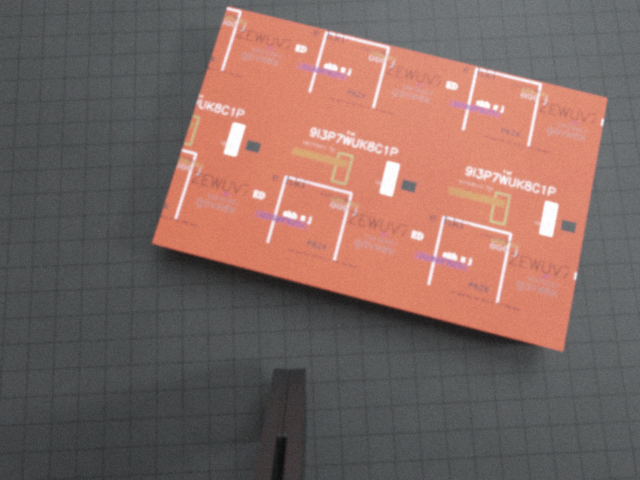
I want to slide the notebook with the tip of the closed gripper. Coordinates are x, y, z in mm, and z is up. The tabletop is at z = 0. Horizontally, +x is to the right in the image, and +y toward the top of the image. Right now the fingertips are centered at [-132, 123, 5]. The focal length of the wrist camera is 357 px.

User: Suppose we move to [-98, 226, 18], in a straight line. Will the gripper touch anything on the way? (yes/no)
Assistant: yes

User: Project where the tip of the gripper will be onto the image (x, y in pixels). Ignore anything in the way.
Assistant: [390, 90]

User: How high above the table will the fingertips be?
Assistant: 18 mm

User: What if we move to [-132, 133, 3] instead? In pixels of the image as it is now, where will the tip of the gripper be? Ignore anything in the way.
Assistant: [291, 363]

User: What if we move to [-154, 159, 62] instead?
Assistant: [157, 296]
